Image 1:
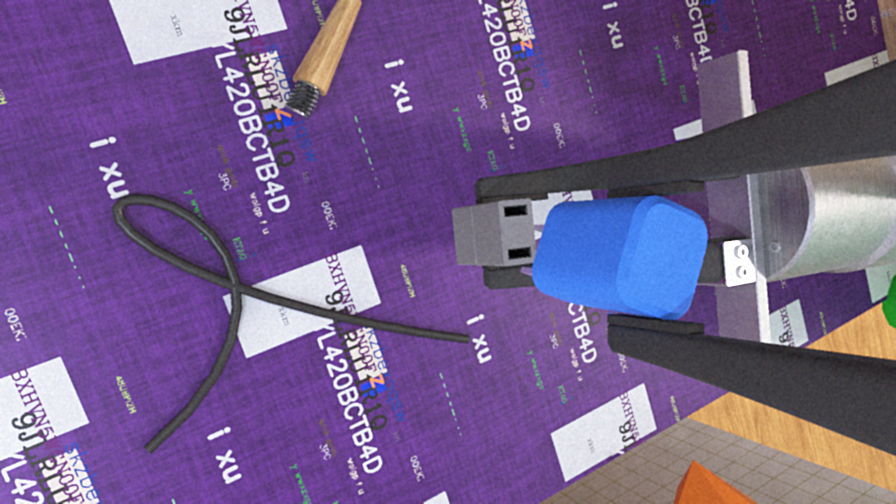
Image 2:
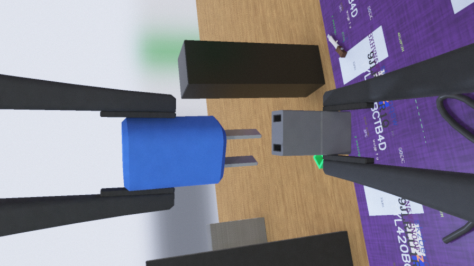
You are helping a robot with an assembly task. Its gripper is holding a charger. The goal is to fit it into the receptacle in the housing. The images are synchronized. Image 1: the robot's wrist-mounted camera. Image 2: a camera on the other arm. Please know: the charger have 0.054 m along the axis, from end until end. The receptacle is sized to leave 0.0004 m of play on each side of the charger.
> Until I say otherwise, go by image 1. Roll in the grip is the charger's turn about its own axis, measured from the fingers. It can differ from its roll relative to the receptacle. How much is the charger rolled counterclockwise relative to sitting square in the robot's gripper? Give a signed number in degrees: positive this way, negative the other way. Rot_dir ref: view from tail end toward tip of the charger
-18

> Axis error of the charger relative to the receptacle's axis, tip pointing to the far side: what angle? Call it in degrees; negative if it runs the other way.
0

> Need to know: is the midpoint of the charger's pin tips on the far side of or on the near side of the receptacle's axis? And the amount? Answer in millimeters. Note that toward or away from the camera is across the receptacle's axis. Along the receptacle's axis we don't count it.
Far side, 0.4 mm

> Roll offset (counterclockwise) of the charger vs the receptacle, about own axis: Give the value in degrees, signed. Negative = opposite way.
-24

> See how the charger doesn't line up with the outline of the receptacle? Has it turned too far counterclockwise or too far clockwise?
clockwise

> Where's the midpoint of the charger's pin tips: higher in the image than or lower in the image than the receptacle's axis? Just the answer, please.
Lower

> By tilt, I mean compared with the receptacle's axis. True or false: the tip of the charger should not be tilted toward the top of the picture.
True

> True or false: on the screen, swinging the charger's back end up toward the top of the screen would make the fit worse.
False
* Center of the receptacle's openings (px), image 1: (517, 232)
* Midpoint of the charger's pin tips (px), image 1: (535, 251)
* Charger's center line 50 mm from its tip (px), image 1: (655, 258)
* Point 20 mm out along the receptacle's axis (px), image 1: (554, 229)
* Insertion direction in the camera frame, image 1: [-0.40, 0.01, 0.92]
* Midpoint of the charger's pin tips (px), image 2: (257, 146)
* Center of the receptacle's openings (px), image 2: (277, 132)
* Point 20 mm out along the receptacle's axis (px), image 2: (232, 132)
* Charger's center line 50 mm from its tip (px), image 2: (134, 153)
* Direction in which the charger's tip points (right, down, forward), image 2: [0.95, -0.04, 0.32]
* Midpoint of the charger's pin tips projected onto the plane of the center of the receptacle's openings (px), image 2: (277, 146)
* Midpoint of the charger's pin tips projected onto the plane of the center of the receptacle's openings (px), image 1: (519, 251)
